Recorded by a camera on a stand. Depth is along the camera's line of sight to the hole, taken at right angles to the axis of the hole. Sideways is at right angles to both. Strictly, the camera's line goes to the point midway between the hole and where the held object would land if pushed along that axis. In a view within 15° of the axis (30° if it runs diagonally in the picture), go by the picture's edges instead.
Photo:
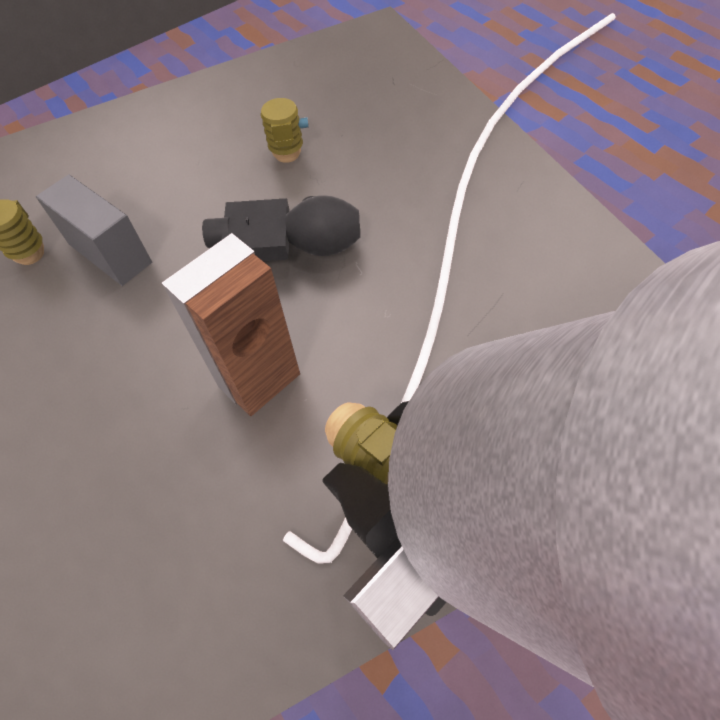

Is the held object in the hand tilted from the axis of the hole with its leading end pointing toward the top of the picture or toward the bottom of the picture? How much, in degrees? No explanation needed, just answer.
2° down
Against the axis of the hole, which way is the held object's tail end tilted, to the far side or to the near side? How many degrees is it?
11° to the near side
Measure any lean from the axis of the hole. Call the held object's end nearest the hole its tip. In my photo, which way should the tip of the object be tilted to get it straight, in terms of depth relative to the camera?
Toward the camera
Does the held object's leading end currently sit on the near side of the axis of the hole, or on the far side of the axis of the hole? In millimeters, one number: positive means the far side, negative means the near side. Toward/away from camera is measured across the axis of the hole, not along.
2
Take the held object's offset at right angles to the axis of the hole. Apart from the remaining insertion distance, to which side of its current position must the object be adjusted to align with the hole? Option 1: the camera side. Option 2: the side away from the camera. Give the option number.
1
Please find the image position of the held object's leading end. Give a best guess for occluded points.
[340, 420]
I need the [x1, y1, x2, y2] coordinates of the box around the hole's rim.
[232, 318, 269, 356]
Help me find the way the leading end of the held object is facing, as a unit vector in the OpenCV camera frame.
[-0.68, -0.48, 0.56]
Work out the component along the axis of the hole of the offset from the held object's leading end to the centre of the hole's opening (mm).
52
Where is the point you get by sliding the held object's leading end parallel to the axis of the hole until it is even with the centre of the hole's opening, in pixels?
[252, 340]
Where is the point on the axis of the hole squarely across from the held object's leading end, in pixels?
[340, 417]
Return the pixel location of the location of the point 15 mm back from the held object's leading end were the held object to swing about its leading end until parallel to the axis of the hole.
[369, 445]
